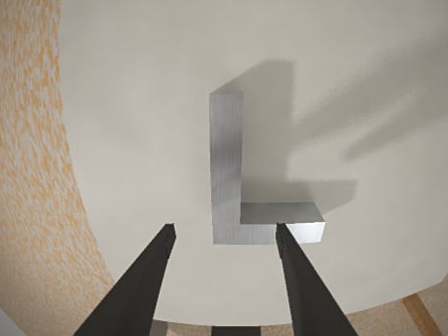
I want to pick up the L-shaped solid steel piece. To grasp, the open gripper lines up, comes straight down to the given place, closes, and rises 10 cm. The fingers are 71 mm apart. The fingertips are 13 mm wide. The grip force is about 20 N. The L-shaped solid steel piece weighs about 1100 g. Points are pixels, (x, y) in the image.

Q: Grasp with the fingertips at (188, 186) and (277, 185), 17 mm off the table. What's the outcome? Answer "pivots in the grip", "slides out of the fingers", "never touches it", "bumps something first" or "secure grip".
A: secure grip
